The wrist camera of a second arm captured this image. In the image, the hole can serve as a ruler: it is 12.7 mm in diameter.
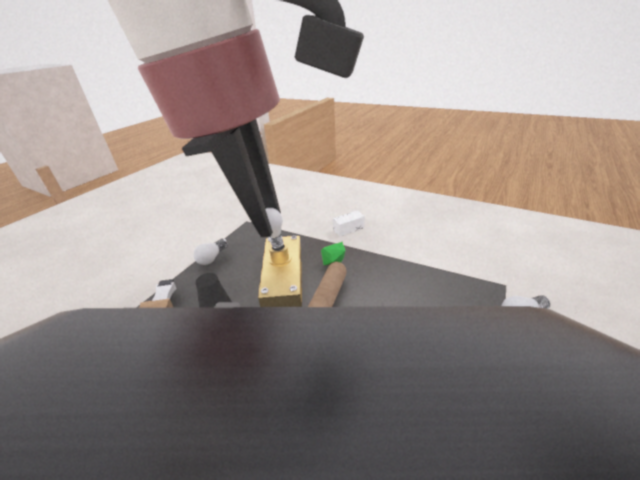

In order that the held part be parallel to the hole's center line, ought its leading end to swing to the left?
yes
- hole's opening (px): (278, 246)
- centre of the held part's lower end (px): (277, 244)
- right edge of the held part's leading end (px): (283, 242)
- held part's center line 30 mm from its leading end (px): (268, 216)
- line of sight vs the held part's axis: 56°
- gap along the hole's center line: 3.1 mm
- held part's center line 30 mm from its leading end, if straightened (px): (273, 215)
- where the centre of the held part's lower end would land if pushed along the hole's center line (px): (278, 246)
